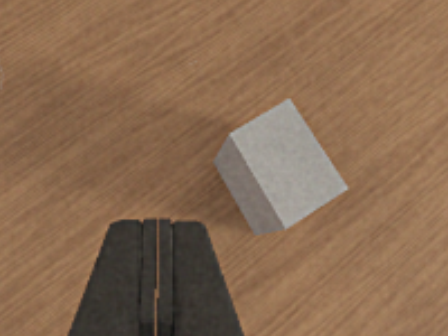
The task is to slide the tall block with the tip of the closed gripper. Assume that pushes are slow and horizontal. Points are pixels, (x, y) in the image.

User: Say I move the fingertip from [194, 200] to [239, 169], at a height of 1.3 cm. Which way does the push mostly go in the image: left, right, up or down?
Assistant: right

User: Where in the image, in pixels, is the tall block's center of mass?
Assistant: [270, 173]

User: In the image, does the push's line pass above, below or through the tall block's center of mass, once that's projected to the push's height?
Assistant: Above it

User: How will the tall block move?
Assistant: It slides, and turns clockwise by about 15° (seen from above).
